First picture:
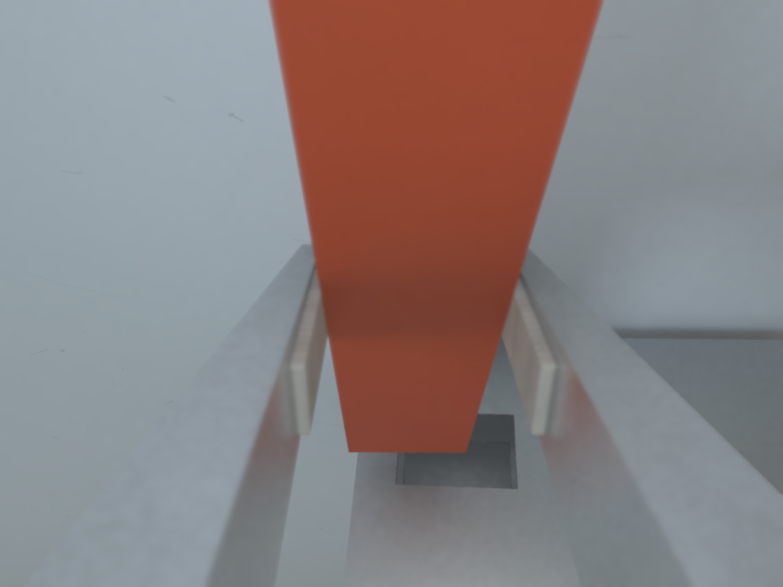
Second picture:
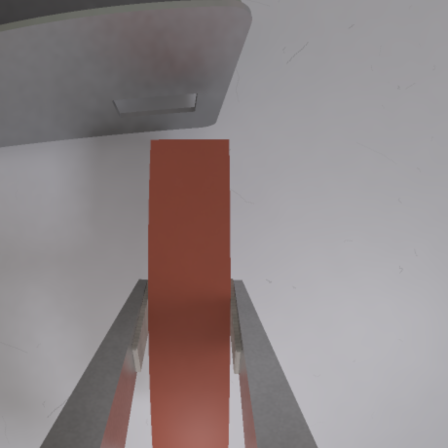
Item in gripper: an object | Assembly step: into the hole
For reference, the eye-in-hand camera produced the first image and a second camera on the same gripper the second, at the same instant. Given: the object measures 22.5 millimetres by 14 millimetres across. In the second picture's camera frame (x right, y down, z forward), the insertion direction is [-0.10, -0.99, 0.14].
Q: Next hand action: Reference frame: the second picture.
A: Swing the object's rear end 5.7° to the right and 2.3° away from the viewer, pivoting on its tip. Turn it 4.1° clockwise, as seen from its rear end. Move the object 9.7 mm to the left. Then guide it straight in.
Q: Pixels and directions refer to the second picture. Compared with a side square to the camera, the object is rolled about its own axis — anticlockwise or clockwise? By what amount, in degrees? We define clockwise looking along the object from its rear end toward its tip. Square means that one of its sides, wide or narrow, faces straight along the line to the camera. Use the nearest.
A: 2.3° anticlockwise
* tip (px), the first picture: [406, 418]
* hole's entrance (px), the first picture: [456, 448]
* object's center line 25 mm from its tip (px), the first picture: [409, 359]
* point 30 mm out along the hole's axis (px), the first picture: [454, 382]
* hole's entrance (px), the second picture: [156, 106]
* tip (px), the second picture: [190, 145]
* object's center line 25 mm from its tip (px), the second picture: [190, 228]
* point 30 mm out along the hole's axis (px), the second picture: [163, 203]
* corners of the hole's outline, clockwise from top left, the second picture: [111, 100], [197, 93], [194, 111], [120, 117]
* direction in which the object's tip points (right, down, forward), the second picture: [0.00, -0.98, 0.19]
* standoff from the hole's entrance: 13.4 mm
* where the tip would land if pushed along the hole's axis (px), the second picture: [186, 104]
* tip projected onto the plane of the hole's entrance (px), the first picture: [411, 444]
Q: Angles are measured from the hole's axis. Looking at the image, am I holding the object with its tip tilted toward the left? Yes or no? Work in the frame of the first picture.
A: Yes
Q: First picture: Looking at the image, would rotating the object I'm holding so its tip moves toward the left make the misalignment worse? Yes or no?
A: Yes
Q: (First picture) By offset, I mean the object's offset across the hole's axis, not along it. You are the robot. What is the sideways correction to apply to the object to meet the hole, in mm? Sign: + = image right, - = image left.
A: +9.5 mm
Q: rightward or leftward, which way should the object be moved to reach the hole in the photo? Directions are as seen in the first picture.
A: rightward
